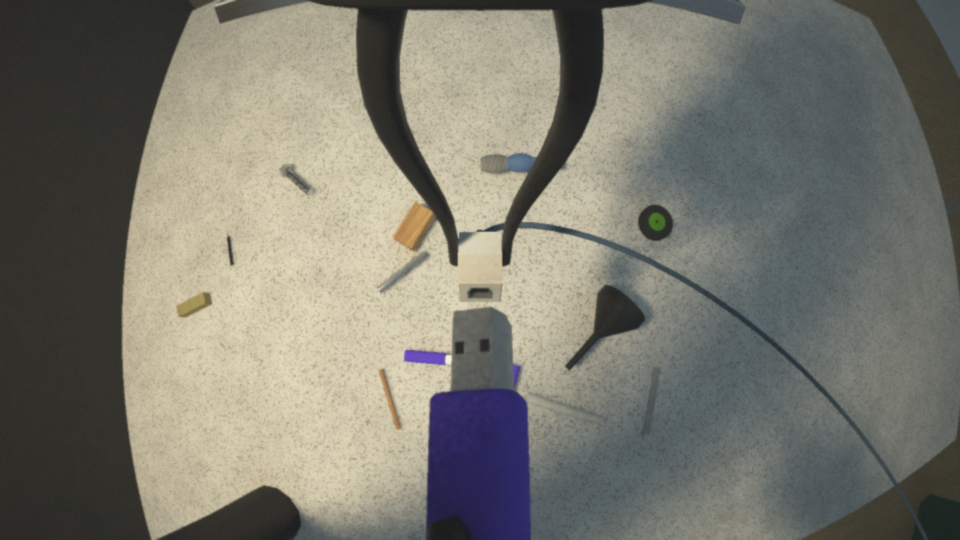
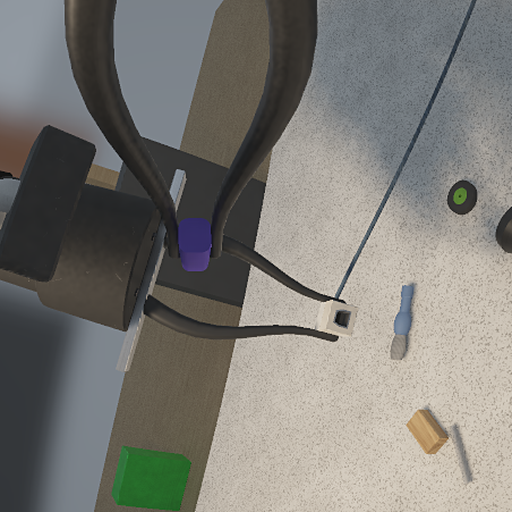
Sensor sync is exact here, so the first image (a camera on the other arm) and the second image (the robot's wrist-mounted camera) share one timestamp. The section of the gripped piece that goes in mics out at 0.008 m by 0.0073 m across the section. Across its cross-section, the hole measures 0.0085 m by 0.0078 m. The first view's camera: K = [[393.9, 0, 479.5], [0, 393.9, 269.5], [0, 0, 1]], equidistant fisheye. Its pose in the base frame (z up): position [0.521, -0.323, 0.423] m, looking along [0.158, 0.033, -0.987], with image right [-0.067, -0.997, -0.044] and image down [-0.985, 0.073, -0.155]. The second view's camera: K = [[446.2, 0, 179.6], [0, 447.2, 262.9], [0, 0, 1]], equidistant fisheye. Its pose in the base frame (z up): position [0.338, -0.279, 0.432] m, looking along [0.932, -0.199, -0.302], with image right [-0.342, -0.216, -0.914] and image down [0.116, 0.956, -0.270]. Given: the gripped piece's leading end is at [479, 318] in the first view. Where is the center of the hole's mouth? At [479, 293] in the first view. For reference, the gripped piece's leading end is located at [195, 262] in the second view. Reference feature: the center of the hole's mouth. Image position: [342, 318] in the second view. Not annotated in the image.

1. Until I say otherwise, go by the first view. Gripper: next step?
Turn the gripped piece 16° clockwise, as seen from its rear end. Move the gripped piece 88 mm away from the viewer. Then push it straight in.
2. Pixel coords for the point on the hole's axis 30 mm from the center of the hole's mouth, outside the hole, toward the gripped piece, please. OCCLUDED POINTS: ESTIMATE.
[479, 364]
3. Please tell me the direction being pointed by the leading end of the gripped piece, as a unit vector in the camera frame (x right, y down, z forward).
[0.00, -0.86, 0.51]
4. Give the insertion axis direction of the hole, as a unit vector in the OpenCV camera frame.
[0.00, -0.86, 0.51]
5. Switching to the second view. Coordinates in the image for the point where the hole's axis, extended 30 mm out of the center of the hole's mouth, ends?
[360, 315]
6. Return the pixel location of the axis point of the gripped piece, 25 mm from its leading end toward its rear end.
[194, 251]
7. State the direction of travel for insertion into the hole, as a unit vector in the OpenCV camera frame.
[0.03, 0.16, 0.99]
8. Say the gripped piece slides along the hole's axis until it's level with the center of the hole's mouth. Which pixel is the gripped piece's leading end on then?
[195, 277]
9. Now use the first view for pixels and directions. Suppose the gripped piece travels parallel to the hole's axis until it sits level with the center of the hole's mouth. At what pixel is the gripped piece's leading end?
[479, 109]
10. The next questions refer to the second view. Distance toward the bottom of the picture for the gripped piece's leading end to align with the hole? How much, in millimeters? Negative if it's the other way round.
+25
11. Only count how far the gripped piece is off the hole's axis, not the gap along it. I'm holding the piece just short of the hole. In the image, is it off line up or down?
up
